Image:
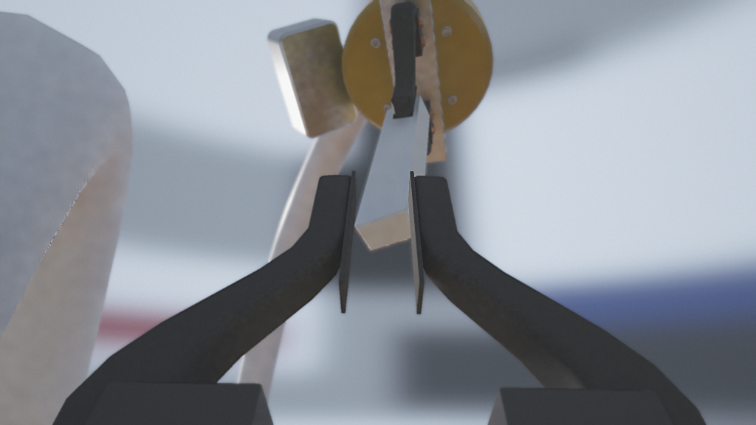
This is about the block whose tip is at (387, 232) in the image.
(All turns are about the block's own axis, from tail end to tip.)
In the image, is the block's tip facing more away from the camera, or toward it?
toward
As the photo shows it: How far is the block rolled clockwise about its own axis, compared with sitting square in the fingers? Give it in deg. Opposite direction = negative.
-17
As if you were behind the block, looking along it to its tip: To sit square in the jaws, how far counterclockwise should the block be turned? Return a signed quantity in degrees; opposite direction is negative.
17
